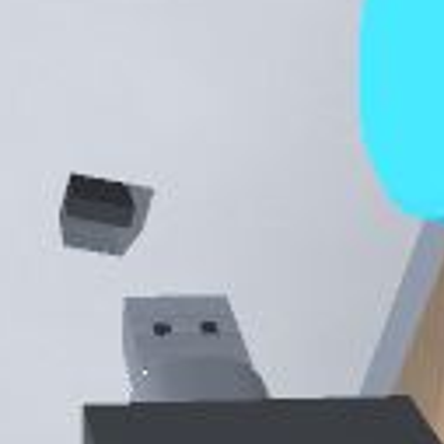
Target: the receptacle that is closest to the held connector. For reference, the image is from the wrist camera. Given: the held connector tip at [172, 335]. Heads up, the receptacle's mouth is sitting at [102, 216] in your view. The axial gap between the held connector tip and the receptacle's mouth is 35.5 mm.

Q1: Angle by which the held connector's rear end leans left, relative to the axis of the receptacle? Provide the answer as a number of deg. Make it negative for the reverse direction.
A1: 0.5
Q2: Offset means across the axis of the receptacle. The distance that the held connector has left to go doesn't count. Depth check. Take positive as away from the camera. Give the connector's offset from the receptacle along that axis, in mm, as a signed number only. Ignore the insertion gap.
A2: -6
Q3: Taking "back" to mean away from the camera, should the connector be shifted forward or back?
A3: back
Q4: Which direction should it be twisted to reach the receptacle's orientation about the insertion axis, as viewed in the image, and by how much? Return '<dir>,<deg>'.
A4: clockwise,12.9
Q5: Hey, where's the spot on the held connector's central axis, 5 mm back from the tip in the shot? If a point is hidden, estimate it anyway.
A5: [181, 366]
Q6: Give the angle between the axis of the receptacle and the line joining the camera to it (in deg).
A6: 26.3
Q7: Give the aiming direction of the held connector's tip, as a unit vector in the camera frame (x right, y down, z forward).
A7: [-0.02, -0.42, 0.91]
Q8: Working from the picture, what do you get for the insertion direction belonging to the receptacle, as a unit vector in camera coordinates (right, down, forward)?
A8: [-0.04, -0.44, 0.90]
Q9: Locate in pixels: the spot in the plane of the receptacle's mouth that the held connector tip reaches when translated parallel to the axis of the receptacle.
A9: [114, 157]
